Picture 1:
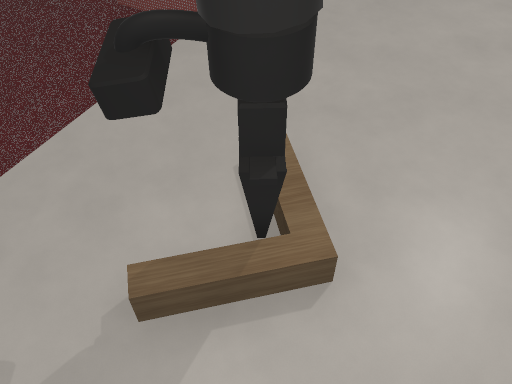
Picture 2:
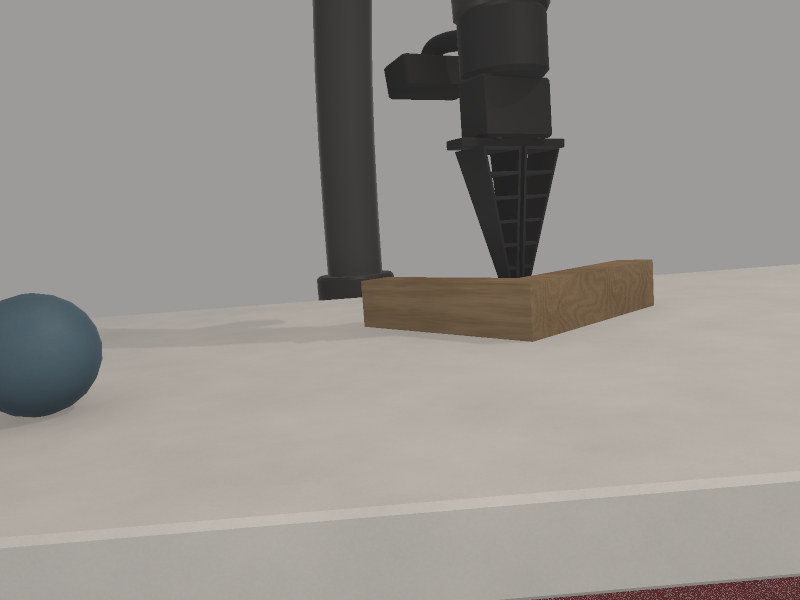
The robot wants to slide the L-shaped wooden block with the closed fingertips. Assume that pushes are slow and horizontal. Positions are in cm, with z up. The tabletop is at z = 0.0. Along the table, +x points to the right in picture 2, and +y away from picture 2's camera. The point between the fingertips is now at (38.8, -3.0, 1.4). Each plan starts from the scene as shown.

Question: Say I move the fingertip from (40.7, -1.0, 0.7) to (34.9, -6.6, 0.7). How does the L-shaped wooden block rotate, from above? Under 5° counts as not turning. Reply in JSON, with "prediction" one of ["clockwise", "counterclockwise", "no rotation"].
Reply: {"prediction": "no rotation"}

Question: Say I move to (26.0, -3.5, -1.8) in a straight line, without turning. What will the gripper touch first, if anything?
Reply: The L-shaped wooden block

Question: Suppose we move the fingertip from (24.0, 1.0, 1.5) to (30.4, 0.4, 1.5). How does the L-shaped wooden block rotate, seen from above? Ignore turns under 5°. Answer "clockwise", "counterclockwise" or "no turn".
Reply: clockwise

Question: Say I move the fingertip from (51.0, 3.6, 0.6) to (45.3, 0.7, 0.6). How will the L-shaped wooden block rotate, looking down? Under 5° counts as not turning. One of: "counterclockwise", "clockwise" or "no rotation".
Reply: no rotation
